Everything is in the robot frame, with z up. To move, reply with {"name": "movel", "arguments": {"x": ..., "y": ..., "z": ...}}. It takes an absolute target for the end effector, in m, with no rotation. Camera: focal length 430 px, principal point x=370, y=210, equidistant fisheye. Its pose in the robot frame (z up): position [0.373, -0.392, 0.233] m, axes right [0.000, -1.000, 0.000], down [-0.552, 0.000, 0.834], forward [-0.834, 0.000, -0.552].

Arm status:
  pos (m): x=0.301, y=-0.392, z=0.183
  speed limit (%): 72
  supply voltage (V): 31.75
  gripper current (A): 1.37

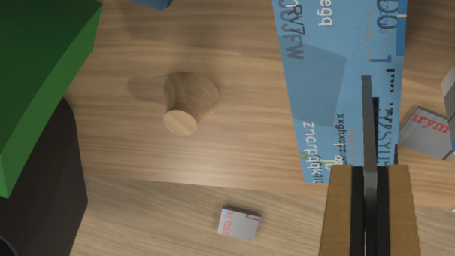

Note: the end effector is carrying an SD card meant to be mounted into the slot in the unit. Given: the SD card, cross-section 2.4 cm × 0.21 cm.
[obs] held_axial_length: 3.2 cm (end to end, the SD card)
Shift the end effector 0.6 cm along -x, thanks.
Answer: {"name": "movel", "arguments": {"x": 0.295, "y": -0.392, "z": 0.183}}
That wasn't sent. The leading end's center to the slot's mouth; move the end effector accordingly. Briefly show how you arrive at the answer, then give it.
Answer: Now at x=0.301, y=-0.392, z=0.183
Move by x=-0.011, y=-0.001, z=-0.006
x: 0.301 - 0.011 = 0.290
y: -0.392 - 0.001 = -0.393
z: 0.183 - 0.006 = 0.177
Answer: {"name": "movel", "arguments": {"x": 0.290, "y": -0.393, "z": 0.177}}
